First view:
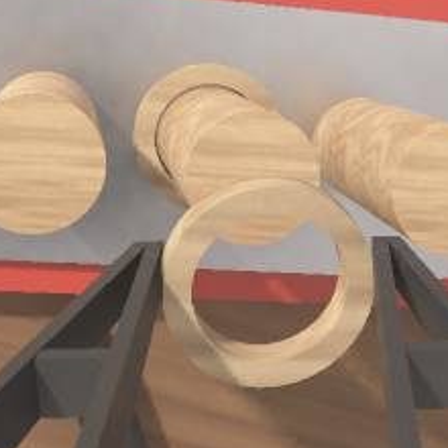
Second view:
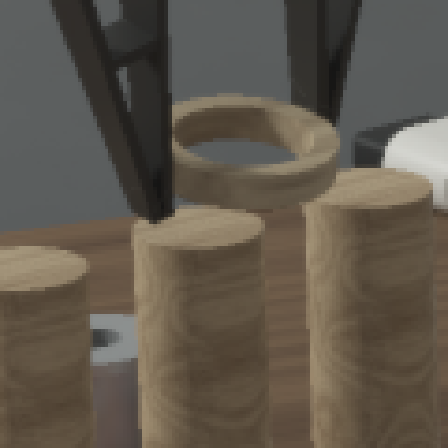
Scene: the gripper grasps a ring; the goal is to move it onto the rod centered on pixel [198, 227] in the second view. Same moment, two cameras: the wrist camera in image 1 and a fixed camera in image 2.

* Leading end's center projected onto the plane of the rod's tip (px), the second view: [243, 245]
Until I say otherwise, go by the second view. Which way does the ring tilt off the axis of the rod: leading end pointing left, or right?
Left
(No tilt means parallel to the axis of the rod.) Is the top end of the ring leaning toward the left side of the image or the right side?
Right side
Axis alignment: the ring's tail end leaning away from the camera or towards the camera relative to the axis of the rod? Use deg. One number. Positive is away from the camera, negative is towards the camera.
-7
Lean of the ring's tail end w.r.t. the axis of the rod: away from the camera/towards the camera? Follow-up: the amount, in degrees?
Towards, 7 degrees
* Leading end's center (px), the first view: [264, 273]
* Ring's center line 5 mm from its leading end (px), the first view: [270, 289]
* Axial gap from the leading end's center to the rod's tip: 10.8 mm
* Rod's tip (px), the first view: [253, 178]
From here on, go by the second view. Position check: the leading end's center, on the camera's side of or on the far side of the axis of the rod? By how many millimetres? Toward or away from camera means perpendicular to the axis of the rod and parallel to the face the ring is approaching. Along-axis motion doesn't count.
Camera's side, 8.6 mm
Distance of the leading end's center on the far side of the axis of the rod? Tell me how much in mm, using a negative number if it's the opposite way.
-8.6
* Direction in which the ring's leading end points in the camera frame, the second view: [-0.04, 0.94, 0.35]
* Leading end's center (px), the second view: [240, 169]
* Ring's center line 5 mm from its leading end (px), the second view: [243, 136]
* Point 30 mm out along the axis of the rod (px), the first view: [295, 217]
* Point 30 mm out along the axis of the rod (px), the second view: [190, 18]
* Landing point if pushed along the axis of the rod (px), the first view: [251, 256]
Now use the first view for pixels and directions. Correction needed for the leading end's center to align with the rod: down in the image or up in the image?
Up
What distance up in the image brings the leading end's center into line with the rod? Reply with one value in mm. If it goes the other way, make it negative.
10.5
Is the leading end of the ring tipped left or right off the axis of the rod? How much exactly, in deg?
0 degrees
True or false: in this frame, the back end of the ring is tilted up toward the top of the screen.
False
